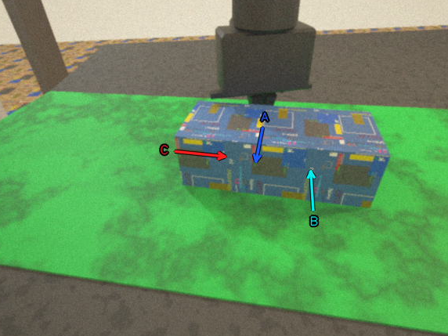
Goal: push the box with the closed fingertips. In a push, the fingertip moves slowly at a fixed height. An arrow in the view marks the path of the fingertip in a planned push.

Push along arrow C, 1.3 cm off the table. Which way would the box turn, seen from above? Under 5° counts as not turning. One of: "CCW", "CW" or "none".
none
